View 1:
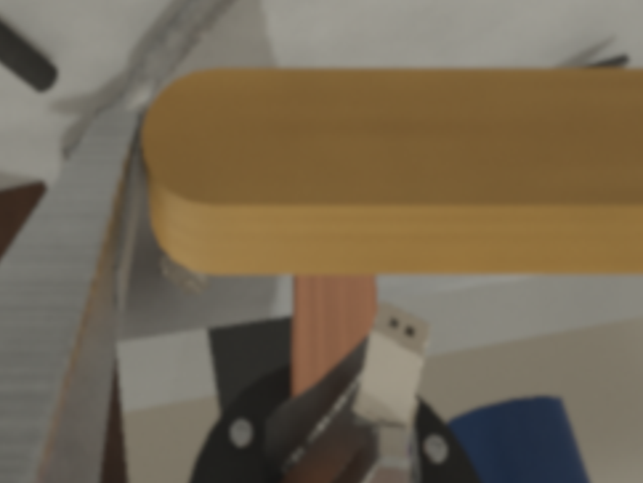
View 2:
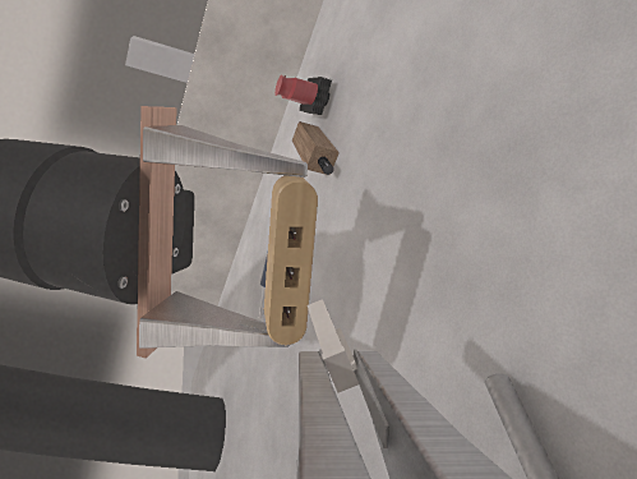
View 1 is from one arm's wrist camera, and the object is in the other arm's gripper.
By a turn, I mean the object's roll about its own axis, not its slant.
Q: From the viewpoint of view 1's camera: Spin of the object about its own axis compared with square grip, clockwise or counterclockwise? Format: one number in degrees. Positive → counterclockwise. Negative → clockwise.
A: -24
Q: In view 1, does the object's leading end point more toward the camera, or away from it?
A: Toward
